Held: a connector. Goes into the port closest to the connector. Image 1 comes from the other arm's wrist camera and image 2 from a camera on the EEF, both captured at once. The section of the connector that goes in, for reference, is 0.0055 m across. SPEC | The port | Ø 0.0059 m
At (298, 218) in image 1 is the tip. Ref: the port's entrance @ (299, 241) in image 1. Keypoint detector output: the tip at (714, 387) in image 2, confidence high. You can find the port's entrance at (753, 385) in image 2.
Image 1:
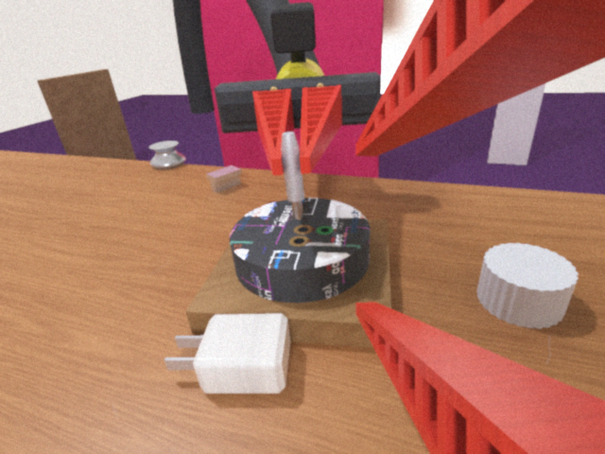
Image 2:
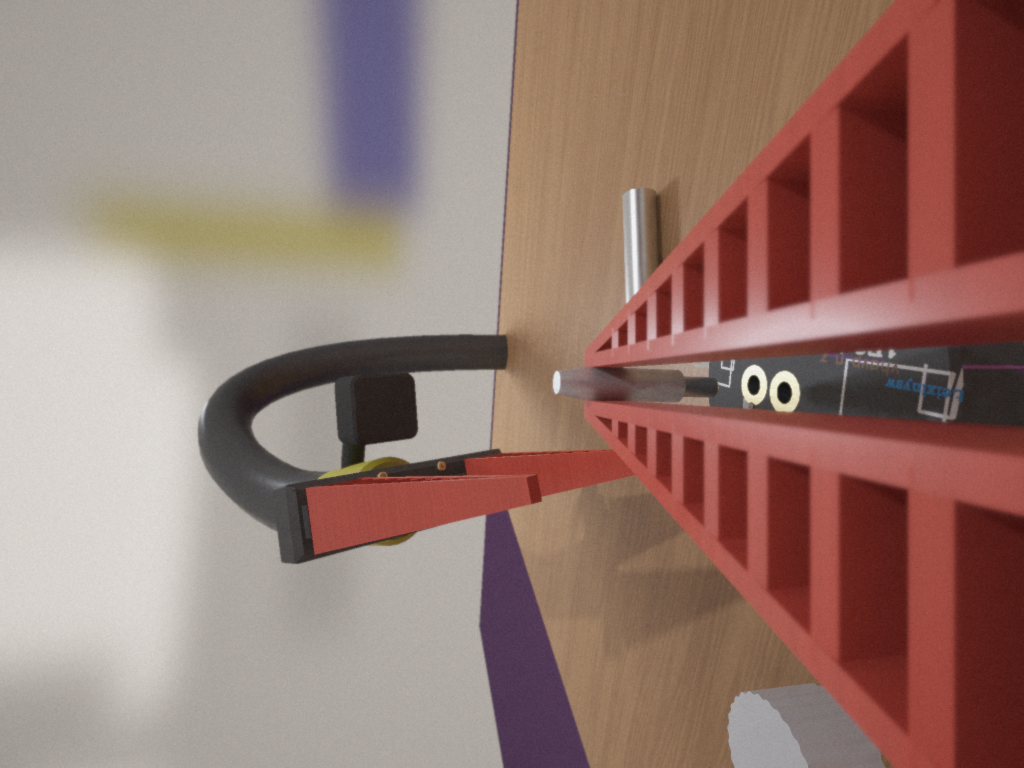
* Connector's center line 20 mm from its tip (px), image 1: (294, 181)
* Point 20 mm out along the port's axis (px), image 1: (296, 207)
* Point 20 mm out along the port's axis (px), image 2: (686, 385)
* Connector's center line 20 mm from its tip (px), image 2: (644, 385)
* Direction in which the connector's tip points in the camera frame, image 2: [0.98, 0.03, 0.22]
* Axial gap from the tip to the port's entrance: 12.8 mm
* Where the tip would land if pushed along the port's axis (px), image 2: (757, 387)
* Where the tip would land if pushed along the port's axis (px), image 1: (300, 239)

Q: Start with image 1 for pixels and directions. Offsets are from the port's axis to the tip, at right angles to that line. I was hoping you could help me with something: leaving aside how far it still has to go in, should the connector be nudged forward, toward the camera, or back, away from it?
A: forward

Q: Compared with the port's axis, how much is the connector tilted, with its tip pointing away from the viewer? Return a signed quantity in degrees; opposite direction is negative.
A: -1
